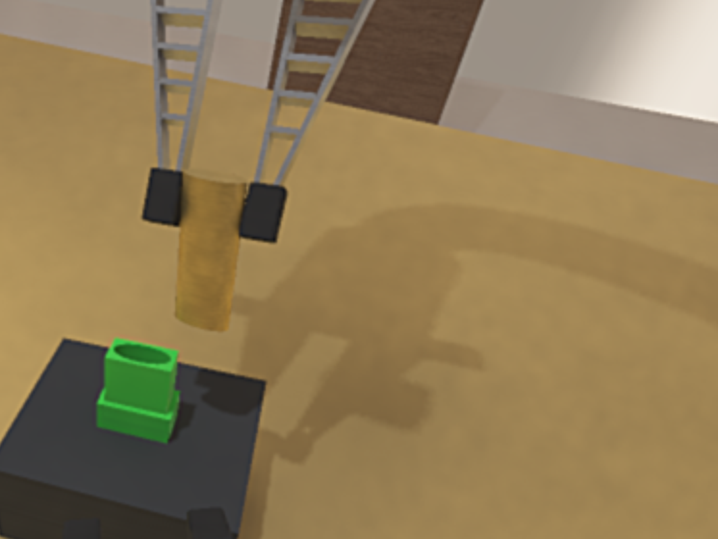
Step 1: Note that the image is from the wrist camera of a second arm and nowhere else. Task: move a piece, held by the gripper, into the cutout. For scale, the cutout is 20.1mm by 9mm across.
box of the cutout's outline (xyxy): [113, 344, 171, 364]
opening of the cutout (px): (142, 353)

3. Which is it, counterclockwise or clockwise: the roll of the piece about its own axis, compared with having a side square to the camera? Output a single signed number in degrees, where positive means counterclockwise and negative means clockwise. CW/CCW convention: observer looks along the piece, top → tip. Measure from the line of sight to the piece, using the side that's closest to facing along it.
-21

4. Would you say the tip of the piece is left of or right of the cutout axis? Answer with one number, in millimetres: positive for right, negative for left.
18.0
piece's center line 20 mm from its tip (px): (206, 265)

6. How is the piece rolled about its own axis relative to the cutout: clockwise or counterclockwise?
clockwise

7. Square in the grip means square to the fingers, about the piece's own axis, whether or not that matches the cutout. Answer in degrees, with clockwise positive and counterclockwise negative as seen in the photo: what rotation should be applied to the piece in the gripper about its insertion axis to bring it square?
-9°
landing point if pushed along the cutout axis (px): (196, 355)

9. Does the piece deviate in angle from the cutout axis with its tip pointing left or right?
right

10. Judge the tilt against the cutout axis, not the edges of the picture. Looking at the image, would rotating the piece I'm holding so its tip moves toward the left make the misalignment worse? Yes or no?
No

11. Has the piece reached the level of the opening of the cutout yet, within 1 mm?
no
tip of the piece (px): (201, 321)
